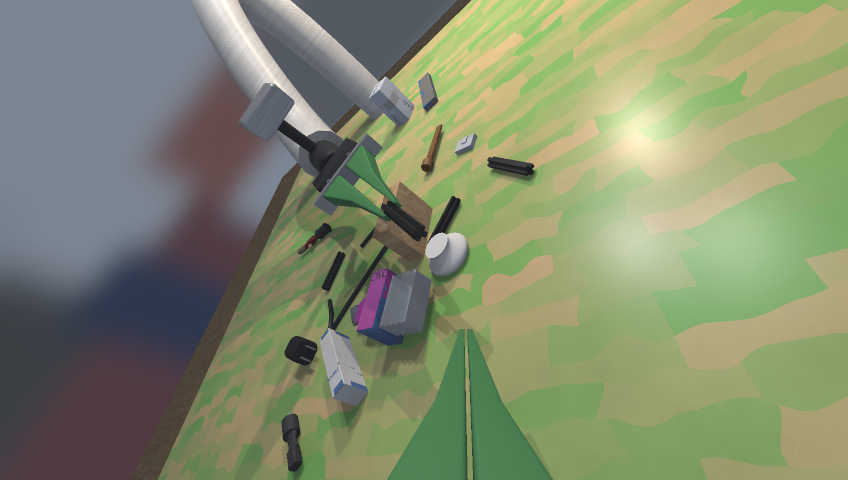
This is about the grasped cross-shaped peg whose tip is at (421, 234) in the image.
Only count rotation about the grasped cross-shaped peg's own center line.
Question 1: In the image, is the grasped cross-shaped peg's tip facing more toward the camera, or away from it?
toward

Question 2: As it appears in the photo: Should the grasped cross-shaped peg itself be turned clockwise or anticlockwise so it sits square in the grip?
clockwise
